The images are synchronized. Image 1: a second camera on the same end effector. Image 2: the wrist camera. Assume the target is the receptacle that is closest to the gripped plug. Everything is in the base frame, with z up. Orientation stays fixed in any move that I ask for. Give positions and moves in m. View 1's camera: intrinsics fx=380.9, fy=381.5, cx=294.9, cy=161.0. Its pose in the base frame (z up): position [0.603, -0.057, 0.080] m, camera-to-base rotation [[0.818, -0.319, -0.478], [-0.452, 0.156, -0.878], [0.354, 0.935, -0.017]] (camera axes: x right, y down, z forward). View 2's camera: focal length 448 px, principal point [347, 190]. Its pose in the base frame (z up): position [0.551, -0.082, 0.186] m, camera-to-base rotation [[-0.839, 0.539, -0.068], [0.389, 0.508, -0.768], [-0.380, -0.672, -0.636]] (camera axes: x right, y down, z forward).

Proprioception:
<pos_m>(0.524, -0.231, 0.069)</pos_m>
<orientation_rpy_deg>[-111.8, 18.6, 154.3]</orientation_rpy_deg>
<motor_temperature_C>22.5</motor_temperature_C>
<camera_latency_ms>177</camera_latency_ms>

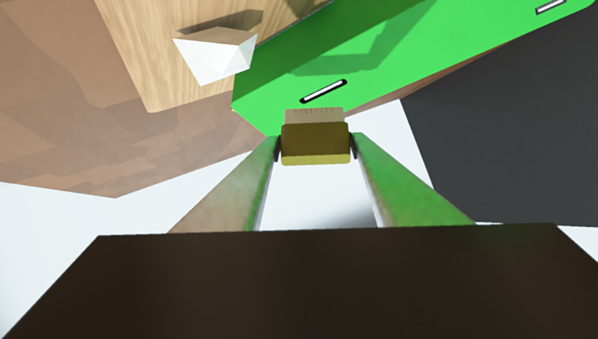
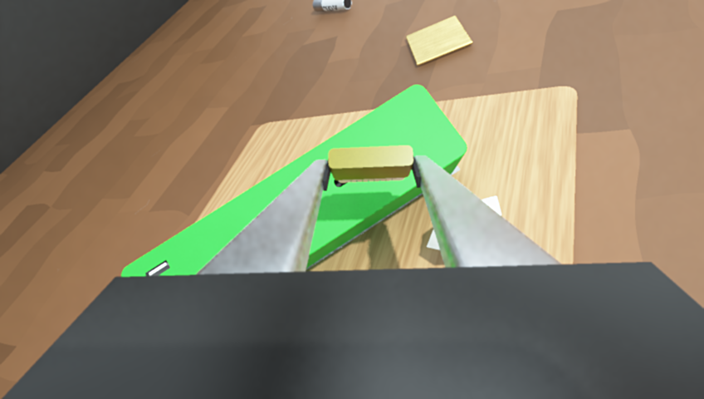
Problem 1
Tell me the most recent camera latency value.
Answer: 177 ms

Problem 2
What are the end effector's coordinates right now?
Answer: (0.524, -0.231, 0.069)

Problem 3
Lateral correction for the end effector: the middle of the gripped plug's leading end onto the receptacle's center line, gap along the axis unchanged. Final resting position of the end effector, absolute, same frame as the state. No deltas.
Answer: (0.523, -0.240, 0.076)

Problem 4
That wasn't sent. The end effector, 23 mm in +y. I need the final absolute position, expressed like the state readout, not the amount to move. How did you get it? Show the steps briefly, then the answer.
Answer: Now at (0.524, -0.231, 0.069)
Move by (0.000, 0.023, 0.000)
x: 0.524 + 0.000 = 0.524
y: -0.231 + 0.023 = -0.208
z: 0.069 + 0.000 = 0.069
So: (0.524, -0.208, 0.069)
